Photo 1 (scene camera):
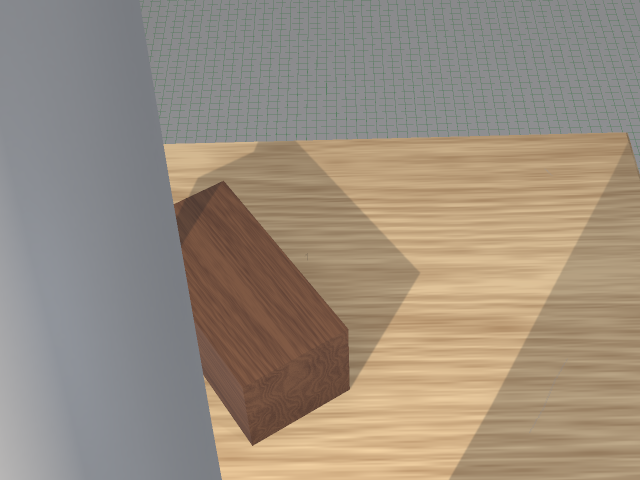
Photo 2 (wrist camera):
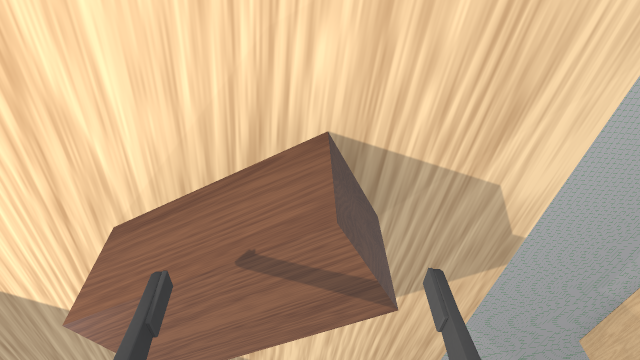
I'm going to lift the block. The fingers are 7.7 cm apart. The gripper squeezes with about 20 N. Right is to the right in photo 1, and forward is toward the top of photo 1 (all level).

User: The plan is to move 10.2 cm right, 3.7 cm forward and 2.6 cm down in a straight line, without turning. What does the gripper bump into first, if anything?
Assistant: The block
